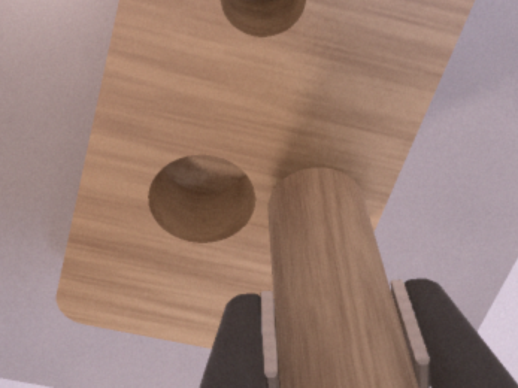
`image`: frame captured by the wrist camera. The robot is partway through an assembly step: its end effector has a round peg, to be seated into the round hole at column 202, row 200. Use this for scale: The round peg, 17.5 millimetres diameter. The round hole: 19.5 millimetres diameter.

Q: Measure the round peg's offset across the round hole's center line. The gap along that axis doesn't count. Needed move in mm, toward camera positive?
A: 1.6 mm

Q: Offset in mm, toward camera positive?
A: -1.6 mm

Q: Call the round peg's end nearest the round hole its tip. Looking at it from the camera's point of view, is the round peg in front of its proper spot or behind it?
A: behind

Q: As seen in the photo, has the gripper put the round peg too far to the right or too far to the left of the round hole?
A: It has put it too far to the right.

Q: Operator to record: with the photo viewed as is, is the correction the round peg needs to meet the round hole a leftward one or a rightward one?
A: Leftward

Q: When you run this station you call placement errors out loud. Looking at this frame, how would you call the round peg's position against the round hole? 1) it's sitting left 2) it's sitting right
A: 2
